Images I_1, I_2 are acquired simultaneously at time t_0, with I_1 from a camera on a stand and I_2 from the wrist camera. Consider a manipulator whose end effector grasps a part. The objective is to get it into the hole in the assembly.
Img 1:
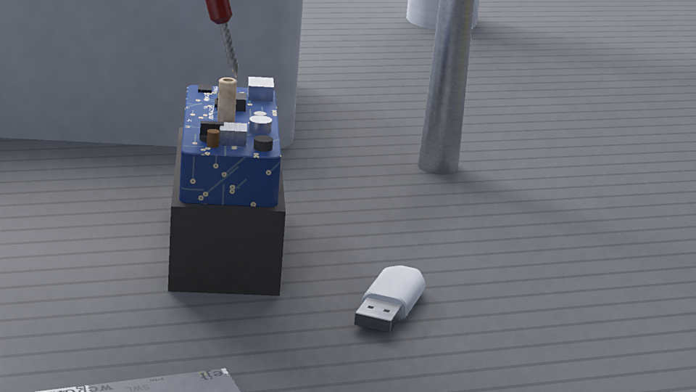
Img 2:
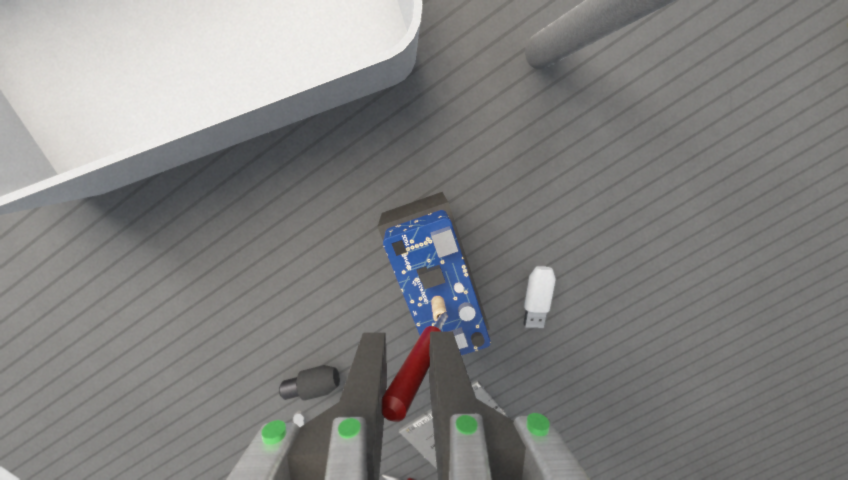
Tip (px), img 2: (445, 312)

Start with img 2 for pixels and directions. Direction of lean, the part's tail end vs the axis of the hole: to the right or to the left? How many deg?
18 deg left

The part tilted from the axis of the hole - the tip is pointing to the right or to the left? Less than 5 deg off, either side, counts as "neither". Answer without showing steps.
Right
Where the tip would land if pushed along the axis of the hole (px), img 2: (445, 311)
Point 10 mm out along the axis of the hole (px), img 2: (442, 330)
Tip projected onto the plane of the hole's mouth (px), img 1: (236, 78)

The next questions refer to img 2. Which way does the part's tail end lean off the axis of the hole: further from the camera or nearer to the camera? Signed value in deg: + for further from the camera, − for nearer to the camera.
-8
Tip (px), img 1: (236, 78)
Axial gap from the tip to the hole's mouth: 0.2 mm
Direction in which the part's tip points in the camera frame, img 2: [0.29, -0.22, 0.93]
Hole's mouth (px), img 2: (440, 317)

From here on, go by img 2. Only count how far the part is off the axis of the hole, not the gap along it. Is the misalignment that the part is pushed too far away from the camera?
No

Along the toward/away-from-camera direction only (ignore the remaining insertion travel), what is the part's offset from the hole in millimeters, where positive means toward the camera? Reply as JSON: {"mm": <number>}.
{"mm": 2.2}
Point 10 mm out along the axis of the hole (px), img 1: (229, 51)
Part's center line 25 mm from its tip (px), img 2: (429, 341)
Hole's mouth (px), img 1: (228, 80)

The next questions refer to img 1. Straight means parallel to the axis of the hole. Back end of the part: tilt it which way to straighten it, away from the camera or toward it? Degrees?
Toward the camera, 10°

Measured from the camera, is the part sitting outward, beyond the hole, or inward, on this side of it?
Outward

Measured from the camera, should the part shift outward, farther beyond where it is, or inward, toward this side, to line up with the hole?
Inward

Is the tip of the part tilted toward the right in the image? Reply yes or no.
yes
